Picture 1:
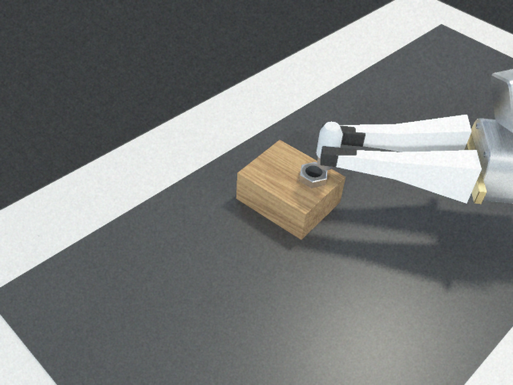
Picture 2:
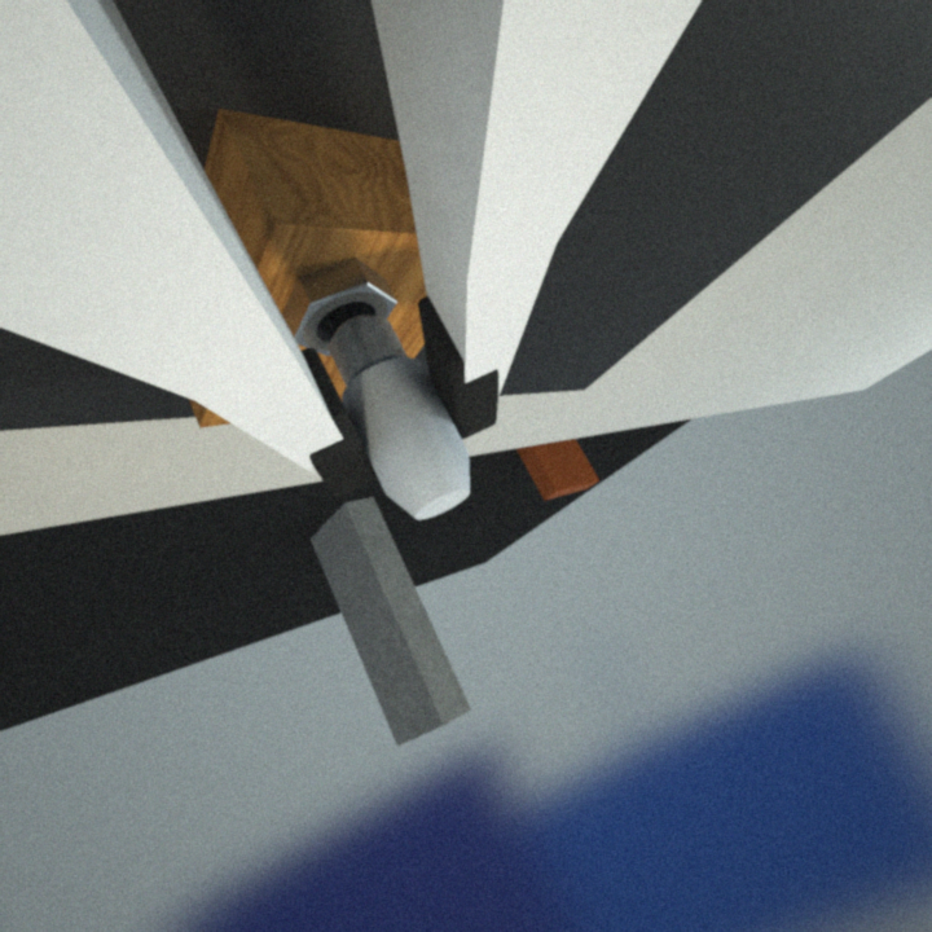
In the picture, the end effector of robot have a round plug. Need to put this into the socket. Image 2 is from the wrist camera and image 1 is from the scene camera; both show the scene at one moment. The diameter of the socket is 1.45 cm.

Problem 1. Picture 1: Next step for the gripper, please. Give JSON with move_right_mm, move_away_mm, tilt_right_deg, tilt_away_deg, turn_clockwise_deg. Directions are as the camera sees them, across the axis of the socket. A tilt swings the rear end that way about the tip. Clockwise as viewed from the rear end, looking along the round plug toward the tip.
{"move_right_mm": -8.4, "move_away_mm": -0.1, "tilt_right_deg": 0, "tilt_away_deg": 0, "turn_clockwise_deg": 0}
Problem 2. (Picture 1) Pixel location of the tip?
(325, 166)
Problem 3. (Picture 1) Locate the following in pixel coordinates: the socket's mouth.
(313, 171)
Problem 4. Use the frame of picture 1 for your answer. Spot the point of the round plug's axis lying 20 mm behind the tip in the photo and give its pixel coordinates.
(328, 148)
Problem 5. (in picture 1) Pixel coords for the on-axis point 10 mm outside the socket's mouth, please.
(315, 162)
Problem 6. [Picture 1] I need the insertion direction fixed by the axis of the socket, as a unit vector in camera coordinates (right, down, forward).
[-0.06, 0.70, 0.71]
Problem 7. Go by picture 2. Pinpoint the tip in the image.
(356, 330)
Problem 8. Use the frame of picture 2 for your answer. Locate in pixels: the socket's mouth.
(346, 322)
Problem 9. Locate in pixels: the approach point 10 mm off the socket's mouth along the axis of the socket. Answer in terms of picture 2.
(363, 358)
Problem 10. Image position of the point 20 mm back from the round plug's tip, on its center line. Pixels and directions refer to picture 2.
(395, 408)
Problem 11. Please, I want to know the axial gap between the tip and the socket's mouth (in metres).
0.0079
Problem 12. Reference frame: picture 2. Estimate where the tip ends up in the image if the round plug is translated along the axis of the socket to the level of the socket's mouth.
(342, 301)
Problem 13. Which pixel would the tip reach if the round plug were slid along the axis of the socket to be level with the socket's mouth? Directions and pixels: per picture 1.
(323, 173)
